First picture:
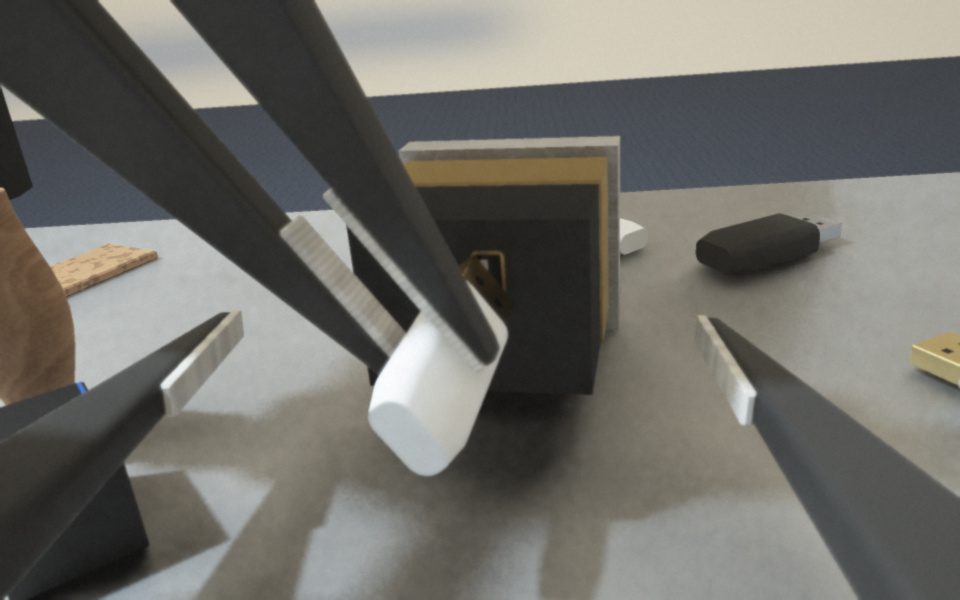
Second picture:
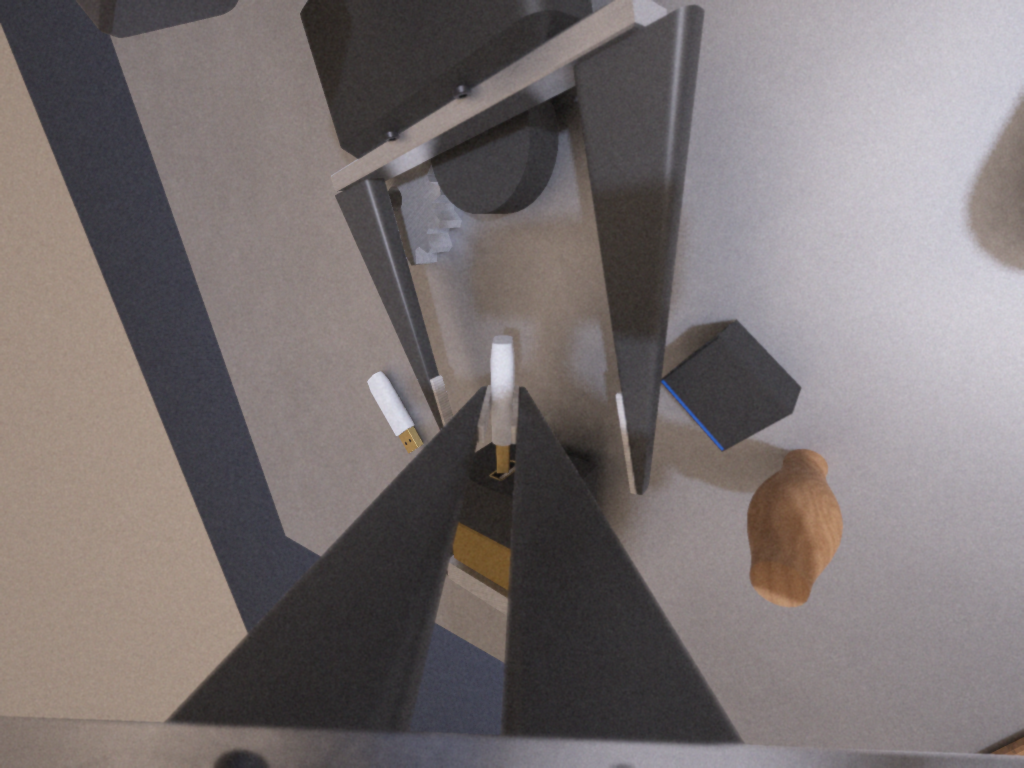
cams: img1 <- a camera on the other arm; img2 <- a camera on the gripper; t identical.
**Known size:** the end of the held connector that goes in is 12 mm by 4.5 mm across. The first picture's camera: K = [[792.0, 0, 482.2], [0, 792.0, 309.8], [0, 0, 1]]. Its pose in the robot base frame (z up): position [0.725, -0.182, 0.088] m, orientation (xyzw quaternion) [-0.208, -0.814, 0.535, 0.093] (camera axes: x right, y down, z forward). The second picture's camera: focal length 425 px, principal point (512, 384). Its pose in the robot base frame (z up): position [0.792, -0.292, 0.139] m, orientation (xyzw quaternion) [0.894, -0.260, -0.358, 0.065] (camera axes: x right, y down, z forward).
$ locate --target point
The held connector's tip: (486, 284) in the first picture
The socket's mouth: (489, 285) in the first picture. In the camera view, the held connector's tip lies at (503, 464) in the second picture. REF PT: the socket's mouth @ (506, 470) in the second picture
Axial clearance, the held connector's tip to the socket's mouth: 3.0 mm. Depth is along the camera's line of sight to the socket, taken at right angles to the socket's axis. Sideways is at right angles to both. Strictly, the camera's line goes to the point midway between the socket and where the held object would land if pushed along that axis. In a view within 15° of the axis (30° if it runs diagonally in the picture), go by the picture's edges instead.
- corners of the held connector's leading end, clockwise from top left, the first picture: (456, 266), (474, 253), (515, 303), (497, 315)
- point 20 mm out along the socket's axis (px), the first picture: (466, 332)
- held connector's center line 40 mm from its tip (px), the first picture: (426, 403)
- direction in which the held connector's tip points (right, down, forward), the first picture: [0.21, -0.44, 0.87]
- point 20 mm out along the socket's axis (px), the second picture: (504, 423)
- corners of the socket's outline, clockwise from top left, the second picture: (490, 475), (511, 461), (521, 464), (501, 479)
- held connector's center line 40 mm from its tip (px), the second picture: (502, 364)
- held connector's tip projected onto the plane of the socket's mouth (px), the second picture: (504, 471)
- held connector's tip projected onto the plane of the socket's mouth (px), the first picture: (489, 278)
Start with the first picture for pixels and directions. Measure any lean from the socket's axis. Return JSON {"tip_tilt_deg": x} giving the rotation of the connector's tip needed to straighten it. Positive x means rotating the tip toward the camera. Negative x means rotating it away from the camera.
{"tip_tilt_deg": -2}
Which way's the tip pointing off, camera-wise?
Toward the camera.
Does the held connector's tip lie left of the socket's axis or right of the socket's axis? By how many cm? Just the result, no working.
left, 0.1 cm
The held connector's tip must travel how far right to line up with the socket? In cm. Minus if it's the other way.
0.1
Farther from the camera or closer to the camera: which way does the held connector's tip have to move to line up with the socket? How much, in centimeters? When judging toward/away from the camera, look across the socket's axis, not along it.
farther, 0.1 cm
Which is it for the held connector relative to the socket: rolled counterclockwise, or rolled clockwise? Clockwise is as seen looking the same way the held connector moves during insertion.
counterclockwise
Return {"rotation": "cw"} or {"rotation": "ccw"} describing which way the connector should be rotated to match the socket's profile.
{"rotation": "cw"}
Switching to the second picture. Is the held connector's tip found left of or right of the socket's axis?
left
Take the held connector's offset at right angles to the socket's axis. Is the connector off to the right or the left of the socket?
It's off to the left.
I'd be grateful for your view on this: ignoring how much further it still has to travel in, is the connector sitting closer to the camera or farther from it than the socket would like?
closer
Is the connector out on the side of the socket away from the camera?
No
